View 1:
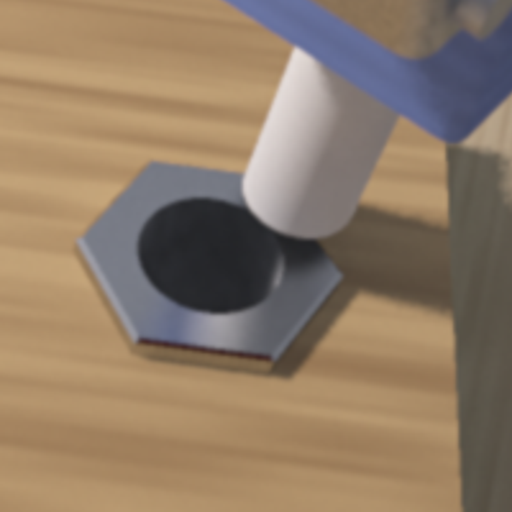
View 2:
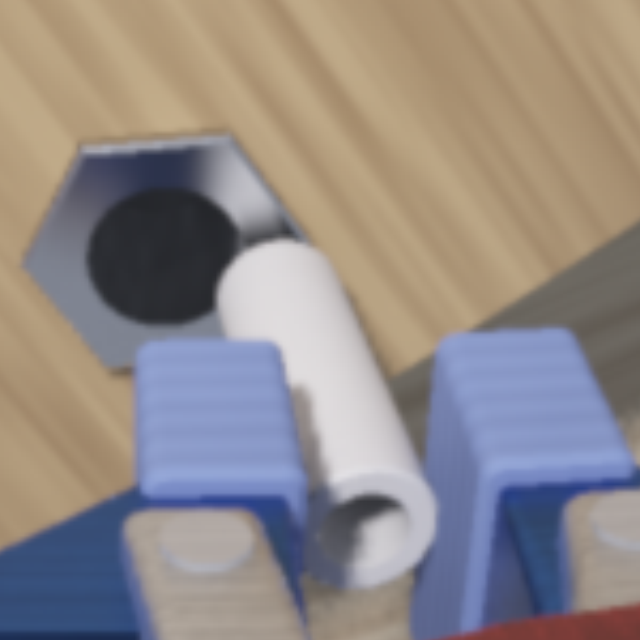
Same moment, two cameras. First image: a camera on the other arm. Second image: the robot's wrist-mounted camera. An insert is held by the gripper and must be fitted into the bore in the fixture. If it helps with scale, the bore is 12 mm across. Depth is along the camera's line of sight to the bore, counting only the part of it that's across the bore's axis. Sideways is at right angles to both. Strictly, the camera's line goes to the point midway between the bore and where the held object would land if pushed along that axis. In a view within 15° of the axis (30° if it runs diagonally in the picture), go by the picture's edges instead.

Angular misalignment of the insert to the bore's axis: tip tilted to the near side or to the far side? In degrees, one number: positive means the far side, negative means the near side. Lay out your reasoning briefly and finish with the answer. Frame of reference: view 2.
If it were straight, the insert would be seen about 29° from end-on
It's seen about 30° from end-on
Its tail end leans 30 - 29 = 1° to the far side, so its tip points to the near side
=> -1

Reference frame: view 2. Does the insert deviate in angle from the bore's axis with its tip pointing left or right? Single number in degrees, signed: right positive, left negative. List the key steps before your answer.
Tip at [278, 296]
30 mm back along its center line: [362, 524]
If it were straight, that would be at [324, 526]
The difference has a component of 38.1 px right
At about 16.6 px/mm, that's 38.1 / 16.6 = 2.3 mm
Its tail end leans asin(2.3 / 30) = 4° that way, so its tip points left
=> -4

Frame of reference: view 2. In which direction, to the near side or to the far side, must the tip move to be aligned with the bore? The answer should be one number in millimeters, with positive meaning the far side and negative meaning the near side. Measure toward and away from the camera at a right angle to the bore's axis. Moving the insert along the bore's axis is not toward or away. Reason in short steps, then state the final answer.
View 2: tip at [278, 296], bore at [165, 258]
View 1: tip at [298, 194], bore at [209, 254]
Let g be the gap along the axis, d the offset away from view 2's camera, and s the offset to the right in view 2
s ≈ 8.0 mm
In view 2 it looks 3.6 mm out along the axis: 0.46 g + 0.89 d - 0.06 s = 3.6
In view 1 it looks 6.8 mm out along the axis: 0.63 g - 0.19 d + 0.75 s = 6.8
Solving: g = 2.3 mm, d = 3.4 mm
=> -3.4
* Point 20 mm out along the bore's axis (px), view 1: [266, 85]
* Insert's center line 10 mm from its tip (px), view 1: [336, 107]
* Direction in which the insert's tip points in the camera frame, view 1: [-0.09, 0.56, 0.82]
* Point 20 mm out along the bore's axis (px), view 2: [177, 395]
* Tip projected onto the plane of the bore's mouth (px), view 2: [276, 282]
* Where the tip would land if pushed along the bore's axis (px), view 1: [291, 211]
